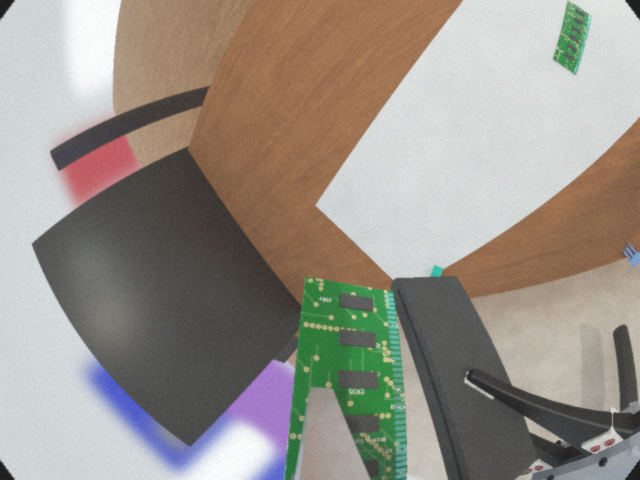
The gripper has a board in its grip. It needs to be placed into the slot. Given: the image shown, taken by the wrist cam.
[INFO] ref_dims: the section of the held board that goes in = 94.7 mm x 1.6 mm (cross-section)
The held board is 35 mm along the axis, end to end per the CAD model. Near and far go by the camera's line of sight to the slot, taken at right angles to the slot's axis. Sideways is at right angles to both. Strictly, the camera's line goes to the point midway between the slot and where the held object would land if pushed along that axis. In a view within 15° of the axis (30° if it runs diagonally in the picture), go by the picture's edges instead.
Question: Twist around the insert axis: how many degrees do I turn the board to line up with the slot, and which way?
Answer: 5°, counterclockwise

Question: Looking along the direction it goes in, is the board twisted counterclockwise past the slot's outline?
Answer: No.

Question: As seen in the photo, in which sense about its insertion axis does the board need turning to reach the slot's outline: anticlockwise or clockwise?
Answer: anticlockwise

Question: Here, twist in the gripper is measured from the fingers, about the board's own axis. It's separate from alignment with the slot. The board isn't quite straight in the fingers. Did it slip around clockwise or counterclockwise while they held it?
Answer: It slipped around clockwise, 26 degrees.

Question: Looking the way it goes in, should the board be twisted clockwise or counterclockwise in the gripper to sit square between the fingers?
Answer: It should be twisted counterclockwise in the gripper.

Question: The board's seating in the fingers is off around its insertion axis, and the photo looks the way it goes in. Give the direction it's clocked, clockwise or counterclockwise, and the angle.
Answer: clockwise, 26°

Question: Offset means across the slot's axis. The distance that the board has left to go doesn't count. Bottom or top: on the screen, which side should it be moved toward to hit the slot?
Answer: top

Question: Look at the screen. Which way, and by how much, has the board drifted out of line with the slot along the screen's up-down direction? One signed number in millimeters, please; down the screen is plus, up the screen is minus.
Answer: +6.1 mm

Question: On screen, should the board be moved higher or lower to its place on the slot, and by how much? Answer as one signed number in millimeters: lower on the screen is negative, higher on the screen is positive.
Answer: +6.1 mm

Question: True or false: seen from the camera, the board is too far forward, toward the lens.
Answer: True

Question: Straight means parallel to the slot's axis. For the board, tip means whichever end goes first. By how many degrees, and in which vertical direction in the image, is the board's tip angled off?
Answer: 10° down
